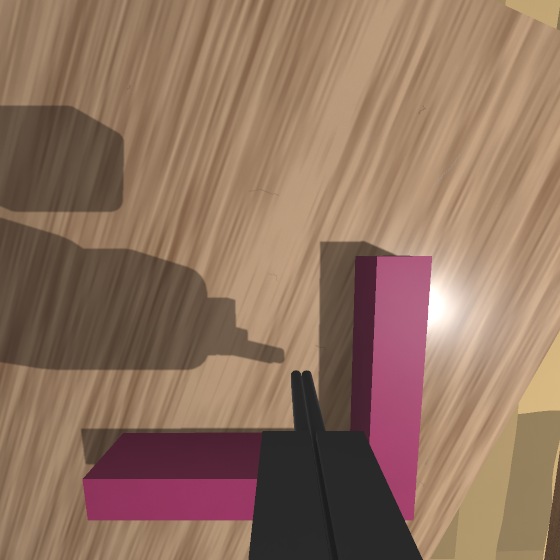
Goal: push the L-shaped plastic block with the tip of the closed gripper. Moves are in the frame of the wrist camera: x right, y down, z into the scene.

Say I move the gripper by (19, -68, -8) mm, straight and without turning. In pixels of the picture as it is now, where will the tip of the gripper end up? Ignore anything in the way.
(342, 245)

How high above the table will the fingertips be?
18 mm

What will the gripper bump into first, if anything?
Nothing
